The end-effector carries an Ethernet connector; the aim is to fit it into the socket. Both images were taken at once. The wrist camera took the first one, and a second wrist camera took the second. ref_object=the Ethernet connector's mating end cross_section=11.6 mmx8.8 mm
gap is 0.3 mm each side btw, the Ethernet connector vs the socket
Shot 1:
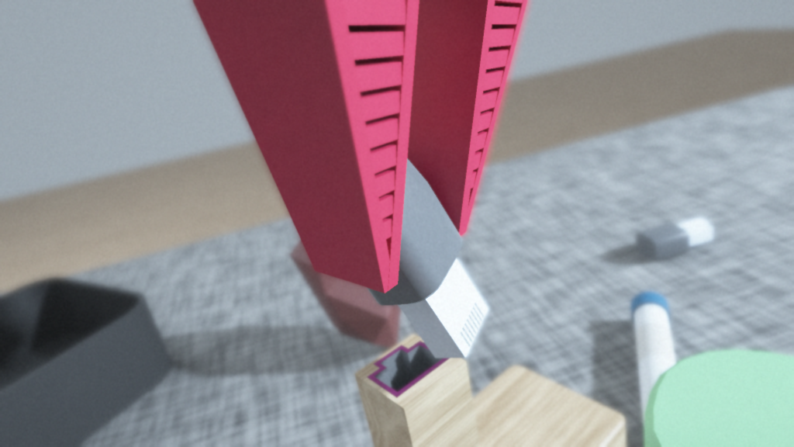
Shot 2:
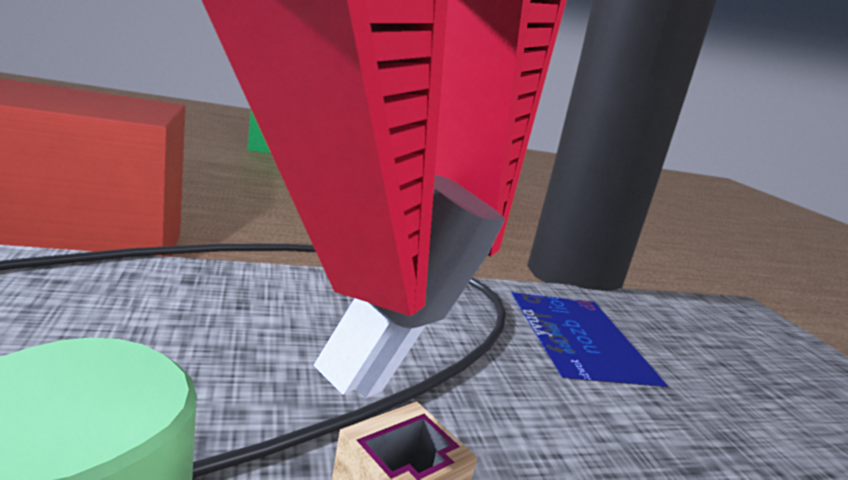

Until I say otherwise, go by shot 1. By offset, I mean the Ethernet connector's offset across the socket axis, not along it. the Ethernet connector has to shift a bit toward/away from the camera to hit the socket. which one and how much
away, 4.6 mm
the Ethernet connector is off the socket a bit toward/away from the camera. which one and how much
toward, 4.6 mm
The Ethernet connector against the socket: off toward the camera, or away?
toward the camera
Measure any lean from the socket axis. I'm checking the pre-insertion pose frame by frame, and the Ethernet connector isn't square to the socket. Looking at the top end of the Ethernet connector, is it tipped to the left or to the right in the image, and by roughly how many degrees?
To the left, about 21°
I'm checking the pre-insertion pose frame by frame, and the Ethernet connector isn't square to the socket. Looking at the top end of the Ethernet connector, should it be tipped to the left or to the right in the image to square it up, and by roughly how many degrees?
To the right, about 21°
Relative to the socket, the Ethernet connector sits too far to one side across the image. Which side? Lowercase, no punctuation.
right
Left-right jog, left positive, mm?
11.1 mm
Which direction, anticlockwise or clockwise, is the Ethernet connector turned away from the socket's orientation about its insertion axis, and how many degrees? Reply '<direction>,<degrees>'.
anticlockwise,18
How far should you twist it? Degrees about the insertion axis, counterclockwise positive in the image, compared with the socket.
-18
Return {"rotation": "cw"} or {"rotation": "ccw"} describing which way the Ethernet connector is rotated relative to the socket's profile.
{"rotation": "ccw"}
